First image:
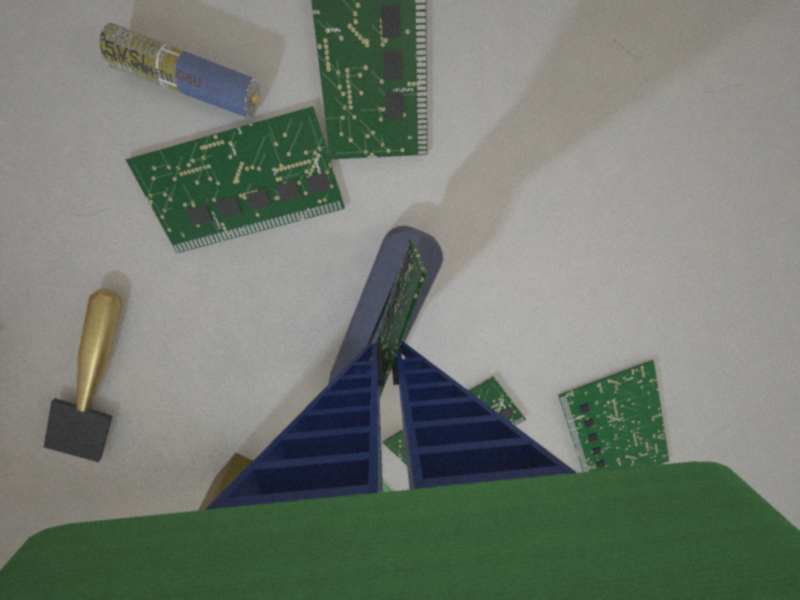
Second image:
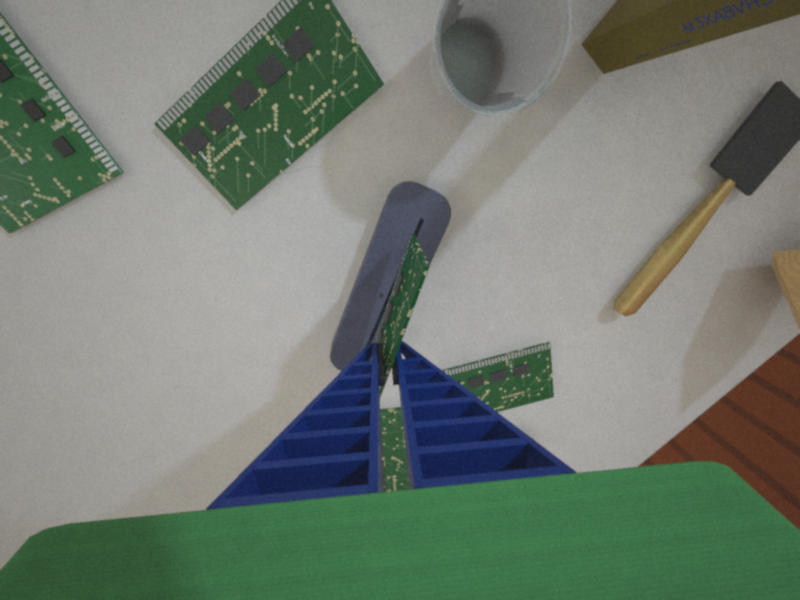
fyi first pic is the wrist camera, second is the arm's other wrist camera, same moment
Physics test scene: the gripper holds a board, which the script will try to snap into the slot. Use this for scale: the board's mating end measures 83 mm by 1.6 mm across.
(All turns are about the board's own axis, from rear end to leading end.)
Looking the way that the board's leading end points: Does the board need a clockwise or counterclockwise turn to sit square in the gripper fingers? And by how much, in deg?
counterclockwise, 21 deg
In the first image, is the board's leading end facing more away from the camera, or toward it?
away
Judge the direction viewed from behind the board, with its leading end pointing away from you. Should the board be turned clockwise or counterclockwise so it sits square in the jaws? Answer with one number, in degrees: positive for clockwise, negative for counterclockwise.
-21
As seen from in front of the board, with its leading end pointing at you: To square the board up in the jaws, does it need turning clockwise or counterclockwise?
clockwise
